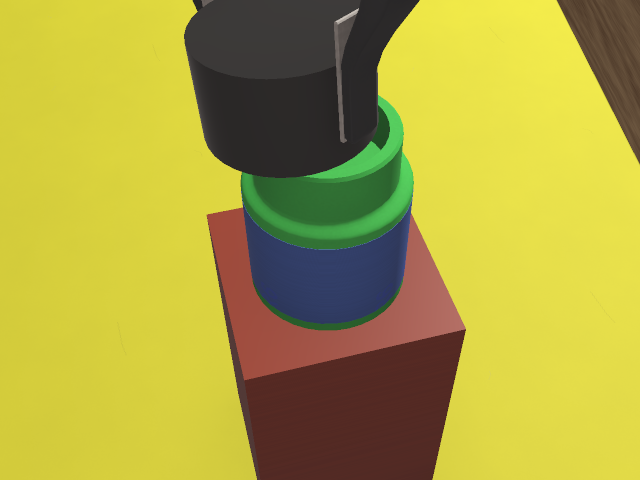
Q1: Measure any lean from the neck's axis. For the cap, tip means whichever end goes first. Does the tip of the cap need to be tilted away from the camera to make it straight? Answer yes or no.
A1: yes
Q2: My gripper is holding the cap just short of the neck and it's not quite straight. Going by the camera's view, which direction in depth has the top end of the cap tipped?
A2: Away from the camera
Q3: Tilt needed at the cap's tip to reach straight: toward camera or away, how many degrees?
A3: Away, 4°
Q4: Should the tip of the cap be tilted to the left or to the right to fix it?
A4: The tip should be tilted to the left.
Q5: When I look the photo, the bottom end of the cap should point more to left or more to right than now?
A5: left
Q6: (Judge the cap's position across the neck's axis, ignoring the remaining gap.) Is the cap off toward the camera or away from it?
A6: toward
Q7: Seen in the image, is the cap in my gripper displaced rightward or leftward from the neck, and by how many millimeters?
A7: Leftward, 10 mm
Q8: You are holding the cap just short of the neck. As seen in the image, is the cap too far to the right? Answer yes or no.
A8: No
